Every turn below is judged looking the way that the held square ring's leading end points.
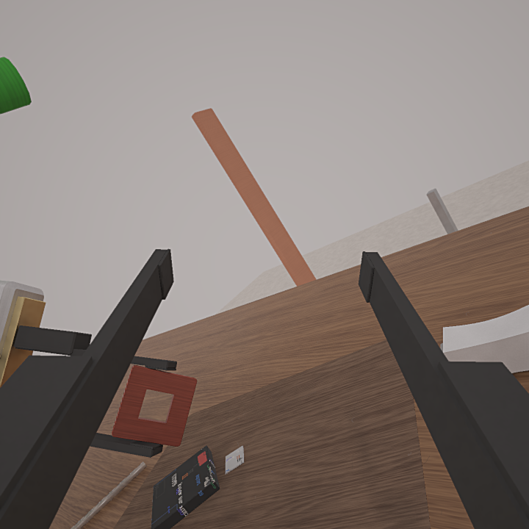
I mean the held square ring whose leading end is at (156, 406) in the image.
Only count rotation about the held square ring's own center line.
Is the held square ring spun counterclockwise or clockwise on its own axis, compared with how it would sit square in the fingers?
Counterclockwise
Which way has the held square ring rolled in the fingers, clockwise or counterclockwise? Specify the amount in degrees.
6° counterclockwise
